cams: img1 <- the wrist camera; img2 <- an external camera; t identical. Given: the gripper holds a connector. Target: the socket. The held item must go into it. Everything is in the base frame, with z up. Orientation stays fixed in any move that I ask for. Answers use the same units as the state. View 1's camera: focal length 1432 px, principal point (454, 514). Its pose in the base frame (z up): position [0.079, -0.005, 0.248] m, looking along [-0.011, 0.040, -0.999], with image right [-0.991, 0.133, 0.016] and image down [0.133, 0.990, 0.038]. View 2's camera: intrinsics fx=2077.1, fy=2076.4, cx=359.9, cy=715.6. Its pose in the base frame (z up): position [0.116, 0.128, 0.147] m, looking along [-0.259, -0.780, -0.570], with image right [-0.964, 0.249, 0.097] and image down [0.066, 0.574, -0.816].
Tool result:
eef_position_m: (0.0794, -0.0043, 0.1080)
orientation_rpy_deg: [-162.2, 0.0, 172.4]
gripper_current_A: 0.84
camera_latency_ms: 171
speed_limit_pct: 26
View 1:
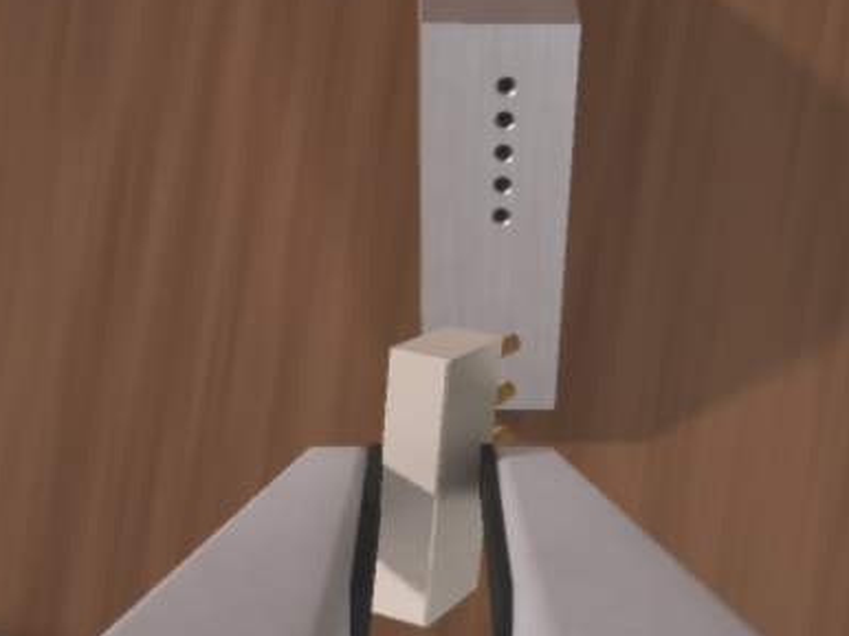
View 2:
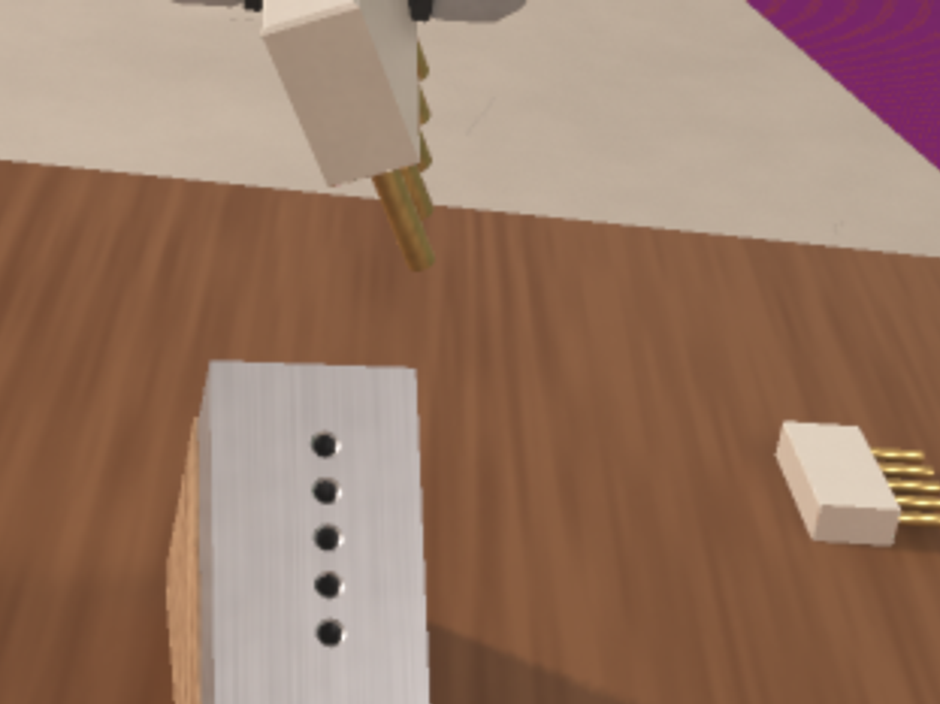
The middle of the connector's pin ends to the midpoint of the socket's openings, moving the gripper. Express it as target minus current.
(-0.0083, -0.0405, -0.0546)
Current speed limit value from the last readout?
26%
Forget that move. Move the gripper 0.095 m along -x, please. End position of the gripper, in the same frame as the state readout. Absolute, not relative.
(-0.0156, -0.0043, 0.1080)
